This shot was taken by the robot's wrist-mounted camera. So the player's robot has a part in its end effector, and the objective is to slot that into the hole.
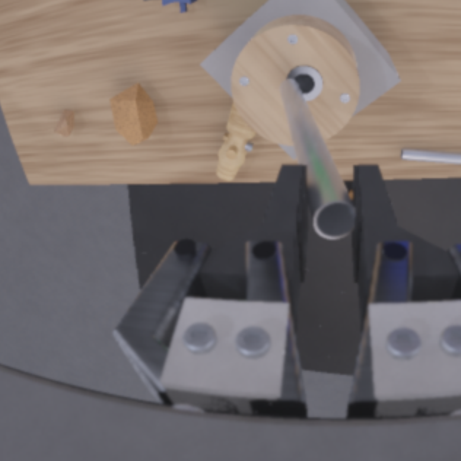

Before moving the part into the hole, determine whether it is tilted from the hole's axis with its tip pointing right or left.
Left
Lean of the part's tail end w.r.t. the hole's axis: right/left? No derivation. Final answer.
Right
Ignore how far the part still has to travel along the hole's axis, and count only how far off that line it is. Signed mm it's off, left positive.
7 mm
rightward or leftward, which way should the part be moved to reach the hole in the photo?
rightward
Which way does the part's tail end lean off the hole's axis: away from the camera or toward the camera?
Toward
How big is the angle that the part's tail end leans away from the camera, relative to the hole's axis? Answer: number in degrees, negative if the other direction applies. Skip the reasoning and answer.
-9
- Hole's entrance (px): [304, 83]
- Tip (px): [289, 88]
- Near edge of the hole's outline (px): [306, 73]
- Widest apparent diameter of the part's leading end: 20 px
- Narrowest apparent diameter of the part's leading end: 19 px
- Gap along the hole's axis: 9 mm
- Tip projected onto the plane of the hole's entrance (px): [290, 83]
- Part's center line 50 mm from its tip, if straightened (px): [277, 128]
